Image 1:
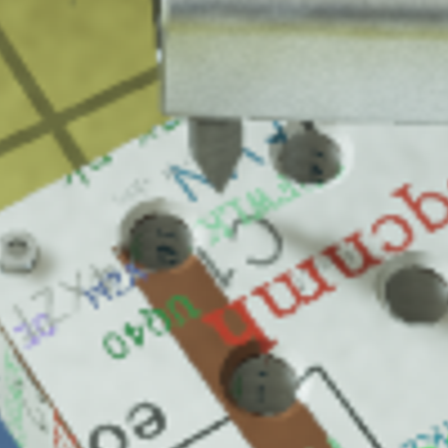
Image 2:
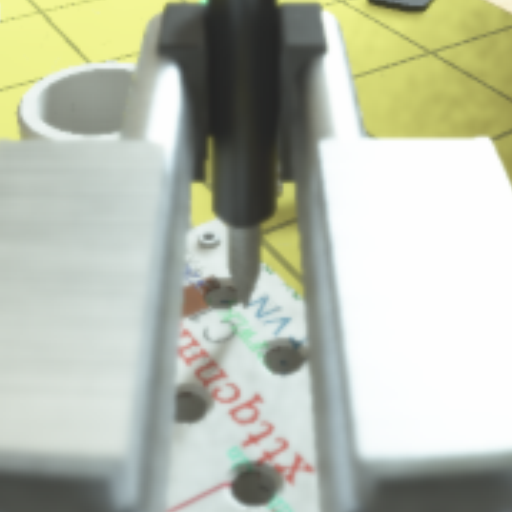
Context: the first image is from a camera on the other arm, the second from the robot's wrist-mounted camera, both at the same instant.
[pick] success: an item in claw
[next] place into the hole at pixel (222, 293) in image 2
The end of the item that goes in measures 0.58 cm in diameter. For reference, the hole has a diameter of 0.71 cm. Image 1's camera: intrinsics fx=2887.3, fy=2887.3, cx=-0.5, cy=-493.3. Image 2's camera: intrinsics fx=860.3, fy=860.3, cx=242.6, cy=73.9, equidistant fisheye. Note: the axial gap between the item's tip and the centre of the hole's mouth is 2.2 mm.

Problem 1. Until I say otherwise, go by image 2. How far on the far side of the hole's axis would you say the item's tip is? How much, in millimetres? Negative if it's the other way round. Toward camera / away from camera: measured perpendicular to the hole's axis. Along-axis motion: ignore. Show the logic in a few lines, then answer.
Image 2: bottom at (245, 307), hole at (222, 293)
Image 1: bottom at (220, 191), hole at (161, 235)
Let g be the gap along the axis, d the offset away from image 2's camera, and s the offset to the right in image 2
s ≈ 4.2 mm
In image 2 it looks -2.7 mm out along the axis: 0.73 g + 0.68 d - 0.01 s = -2.7
In image 1 it looks 6.1 mm across the axis (right is positive): -1.0 d - 0.02 s = 6.1
Solving: g = 2.1 mm, d = -6.2 mm
Answer: -6.2

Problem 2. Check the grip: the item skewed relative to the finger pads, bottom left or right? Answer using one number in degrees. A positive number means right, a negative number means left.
0

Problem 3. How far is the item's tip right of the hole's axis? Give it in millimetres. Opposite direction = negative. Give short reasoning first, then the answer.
Bottom at (245, 307), hole at (222, 293)
Gap along the axis ≈ 2.2 mm
Pushed straight in, it lands at (245, 316)
Its miss has a component of 22.7 px right
Scale that way ≈ 5.47 px/mm
Offset = 22.7 / 5.47 = 4.1 mm
Answer: 4.1
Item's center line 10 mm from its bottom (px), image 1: (216, 140)
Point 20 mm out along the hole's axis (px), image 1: (163, 131)
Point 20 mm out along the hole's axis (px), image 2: (220, 208)
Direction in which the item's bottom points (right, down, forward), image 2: [0.01, 0.91, 0.41]
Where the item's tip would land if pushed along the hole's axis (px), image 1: (219, 202)
